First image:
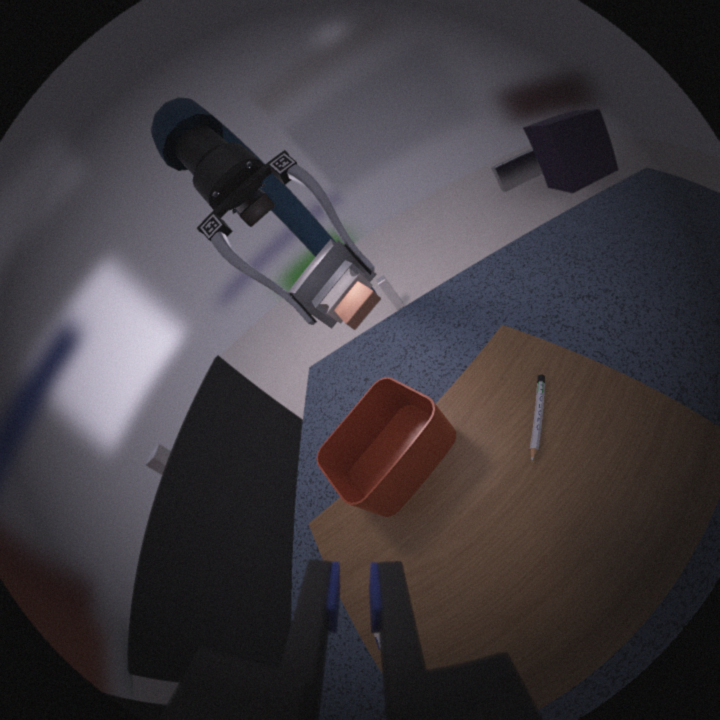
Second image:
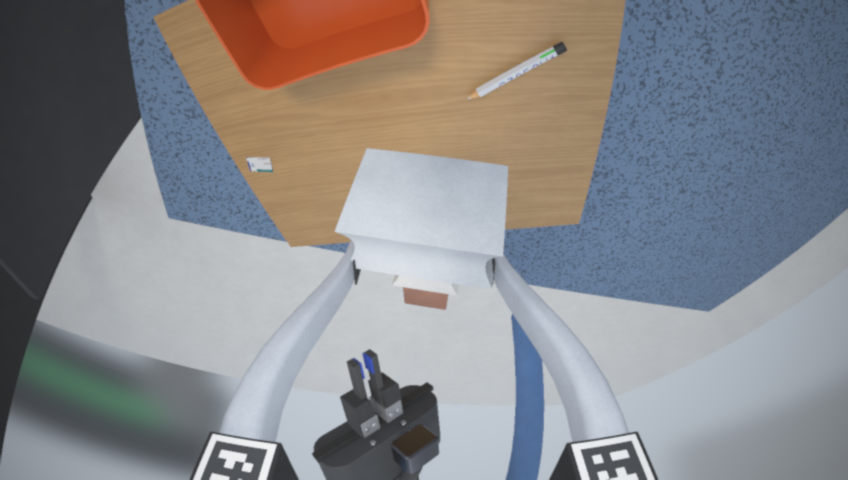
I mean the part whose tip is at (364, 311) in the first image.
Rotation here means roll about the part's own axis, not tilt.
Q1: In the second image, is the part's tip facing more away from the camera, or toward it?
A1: Away
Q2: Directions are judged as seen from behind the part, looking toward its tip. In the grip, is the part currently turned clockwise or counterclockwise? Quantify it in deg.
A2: 10° clockwise
